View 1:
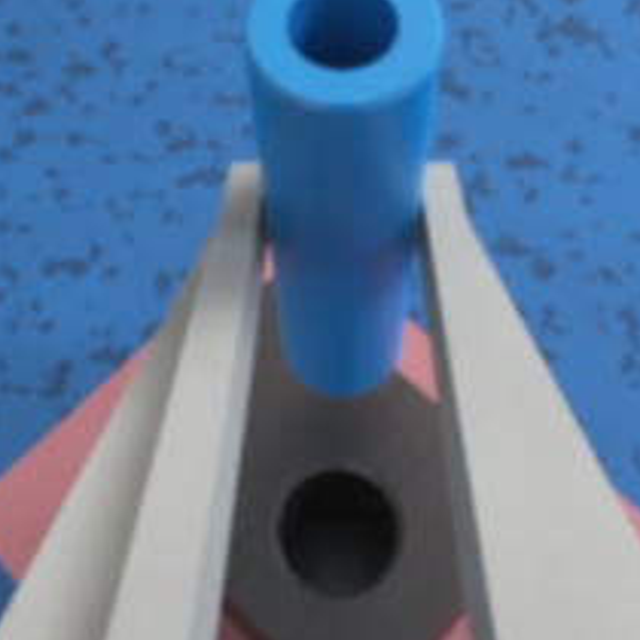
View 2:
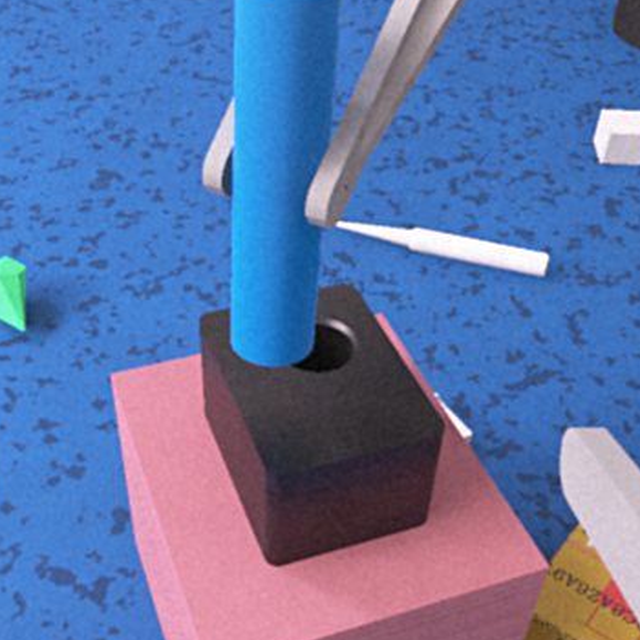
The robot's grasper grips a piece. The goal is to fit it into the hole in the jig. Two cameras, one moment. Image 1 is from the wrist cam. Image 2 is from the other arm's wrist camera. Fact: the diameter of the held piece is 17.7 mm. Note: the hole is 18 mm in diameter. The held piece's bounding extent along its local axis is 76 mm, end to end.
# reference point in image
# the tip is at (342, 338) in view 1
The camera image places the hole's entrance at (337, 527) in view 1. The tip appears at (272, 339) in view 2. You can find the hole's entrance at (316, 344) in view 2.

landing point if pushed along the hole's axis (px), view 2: (271, 400)
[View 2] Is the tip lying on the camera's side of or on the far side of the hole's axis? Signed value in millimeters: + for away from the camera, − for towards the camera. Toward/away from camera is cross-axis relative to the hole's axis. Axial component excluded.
-19.6
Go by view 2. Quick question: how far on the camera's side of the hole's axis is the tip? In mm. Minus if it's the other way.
19.6
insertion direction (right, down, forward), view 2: [-0.01, 0.72, 0.70]
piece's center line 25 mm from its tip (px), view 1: (342, 267)
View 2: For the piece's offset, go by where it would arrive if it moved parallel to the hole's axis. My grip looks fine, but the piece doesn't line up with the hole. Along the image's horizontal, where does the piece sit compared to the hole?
To the left of it.
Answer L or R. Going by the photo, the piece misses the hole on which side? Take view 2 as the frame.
L
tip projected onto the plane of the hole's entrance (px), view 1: (341, 385)
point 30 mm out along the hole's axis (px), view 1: (337, 463)
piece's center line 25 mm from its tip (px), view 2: (276, 241)
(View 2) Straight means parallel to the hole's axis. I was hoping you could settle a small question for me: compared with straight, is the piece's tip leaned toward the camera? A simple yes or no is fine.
Yes
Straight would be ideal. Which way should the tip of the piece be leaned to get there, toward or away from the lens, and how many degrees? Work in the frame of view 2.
Away from the lens, 3°
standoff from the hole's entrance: 18.3 mm
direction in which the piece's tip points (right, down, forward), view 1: [0.00, 0.54, 0.84]
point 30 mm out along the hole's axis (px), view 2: (322, 242)
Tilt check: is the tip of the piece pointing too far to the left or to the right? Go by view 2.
left
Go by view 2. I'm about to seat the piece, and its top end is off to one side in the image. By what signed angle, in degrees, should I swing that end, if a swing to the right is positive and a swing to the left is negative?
-2°
